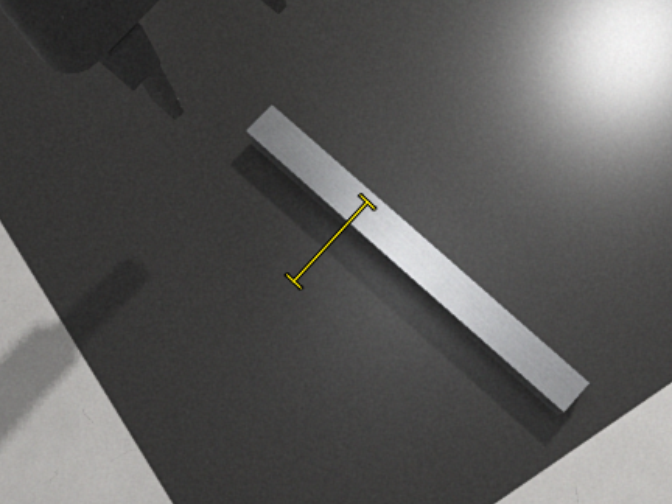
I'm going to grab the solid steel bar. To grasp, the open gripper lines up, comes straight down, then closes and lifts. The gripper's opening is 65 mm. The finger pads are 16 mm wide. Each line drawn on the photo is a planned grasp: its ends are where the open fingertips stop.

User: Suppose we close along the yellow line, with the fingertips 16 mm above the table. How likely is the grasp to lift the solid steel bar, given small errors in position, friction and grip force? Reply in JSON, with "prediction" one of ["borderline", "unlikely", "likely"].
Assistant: {"prediction": "unlikely"}
